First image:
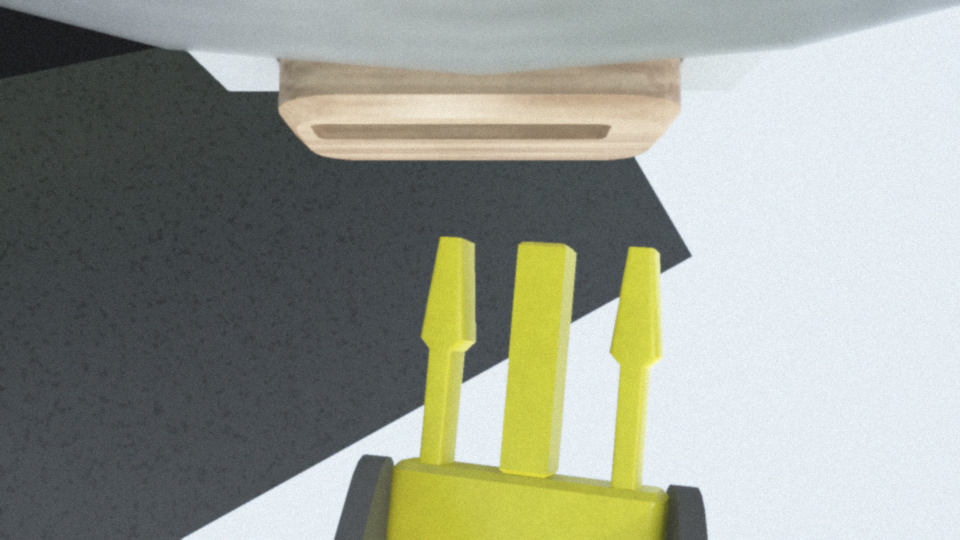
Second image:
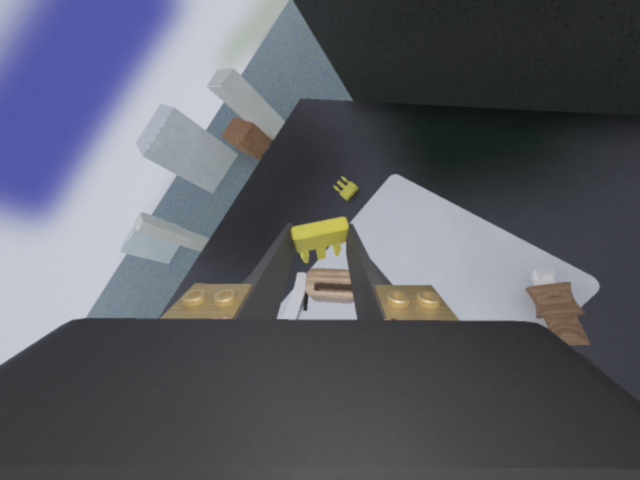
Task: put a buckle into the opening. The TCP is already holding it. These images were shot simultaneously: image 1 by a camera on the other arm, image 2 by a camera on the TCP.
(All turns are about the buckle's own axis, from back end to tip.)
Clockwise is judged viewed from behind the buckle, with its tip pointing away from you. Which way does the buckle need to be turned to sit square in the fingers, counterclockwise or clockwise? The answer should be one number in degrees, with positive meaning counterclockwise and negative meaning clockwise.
-13
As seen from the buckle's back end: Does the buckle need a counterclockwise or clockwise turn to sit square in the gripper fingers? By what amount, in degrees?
13 deg clockwise
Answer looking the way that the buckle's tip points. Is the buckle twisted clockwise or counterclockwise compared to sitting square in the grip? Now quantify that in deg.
13 deg counterclockwise
